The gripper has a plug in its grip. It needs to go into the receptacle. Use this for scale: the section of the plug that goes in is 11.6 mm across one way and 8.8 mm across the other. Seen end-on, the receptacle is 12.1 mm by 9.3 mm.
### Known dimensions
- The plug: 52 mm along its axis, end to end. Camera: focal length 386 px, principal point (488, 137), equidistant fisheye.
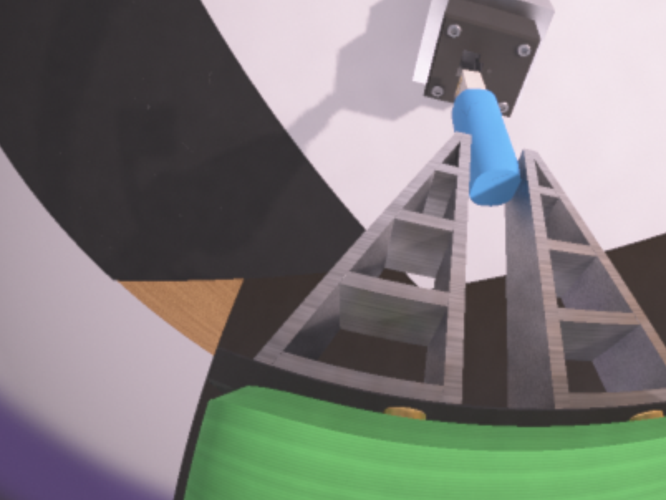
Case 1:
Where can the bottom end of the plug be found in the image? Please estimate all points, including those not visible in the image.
(466, 83)

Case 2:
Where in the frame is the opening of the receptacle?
(468, 65)

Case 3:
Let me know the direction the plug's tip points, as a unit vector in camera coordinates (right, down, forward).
[-0.19, -0.65, 0.74]

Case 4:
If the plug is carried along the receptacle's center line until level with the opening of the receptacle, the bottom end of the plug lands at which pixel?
(468, 67)

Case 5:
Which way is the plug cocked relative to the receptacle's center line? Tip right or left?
Left

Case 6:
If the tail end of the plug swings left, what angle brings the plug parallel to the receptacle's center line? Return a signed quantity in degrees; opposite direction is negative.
+11

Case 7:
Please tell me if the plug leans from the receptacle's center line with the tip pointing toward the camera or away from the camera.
Toward
